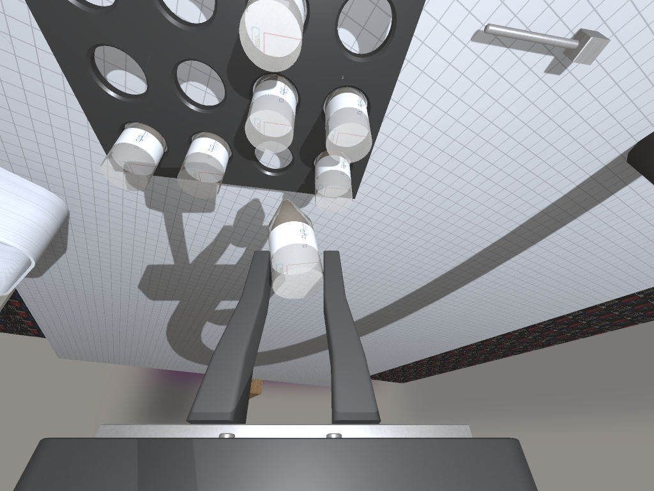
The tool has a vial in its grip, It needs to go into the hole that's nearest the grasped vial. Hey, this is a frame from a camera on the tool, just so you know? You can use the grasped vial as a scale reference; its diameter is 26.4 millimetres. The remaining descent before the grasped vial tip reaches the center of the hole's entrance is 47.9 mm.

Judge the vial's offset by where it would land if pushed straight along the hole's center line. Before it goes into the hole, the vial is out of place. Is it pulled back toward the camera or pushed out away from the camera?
Pulled back
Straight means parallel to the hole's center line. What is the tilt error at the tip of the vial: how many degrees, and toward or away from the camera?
8° away from the camera
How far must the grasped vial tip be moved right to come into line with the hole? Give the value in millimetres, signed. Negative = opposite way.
-12.5
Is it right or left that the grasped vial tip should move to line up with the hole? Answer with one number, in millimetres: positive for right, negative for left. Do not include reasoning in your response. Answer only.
-12.5
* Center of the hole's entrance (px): x=273, y=159
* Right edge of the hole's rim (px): x=292, y=162
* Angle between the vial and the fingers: 10°
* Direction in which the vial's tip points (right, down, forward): [-0.18, -0.74, 0.65]
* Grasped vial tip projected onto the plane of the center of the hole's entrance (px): x=290, y=155
